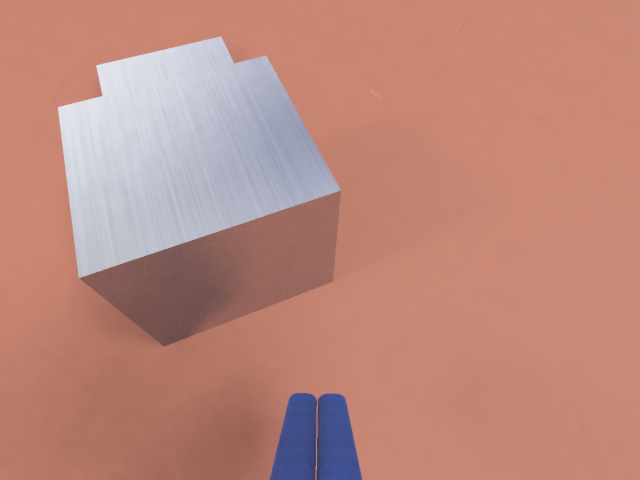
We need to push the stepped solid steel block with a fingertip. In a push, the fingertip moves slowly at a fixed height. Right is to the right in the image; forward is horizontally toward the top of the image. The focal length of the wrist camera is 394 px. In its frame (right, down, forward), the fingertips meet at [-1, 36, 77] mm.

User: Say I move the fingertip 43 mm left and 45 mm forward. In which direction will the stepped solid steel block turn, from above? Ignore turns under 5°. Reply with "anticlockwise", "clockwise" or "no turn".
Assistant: clockwise

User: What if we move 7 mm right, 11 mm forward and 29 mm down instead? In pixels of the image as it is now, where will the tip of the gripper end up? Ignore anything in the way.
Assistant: [344, 387]

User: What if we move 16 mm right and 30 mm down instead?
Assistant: [377, 434]

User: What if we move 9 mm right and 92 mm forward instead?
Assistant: [346, 100]
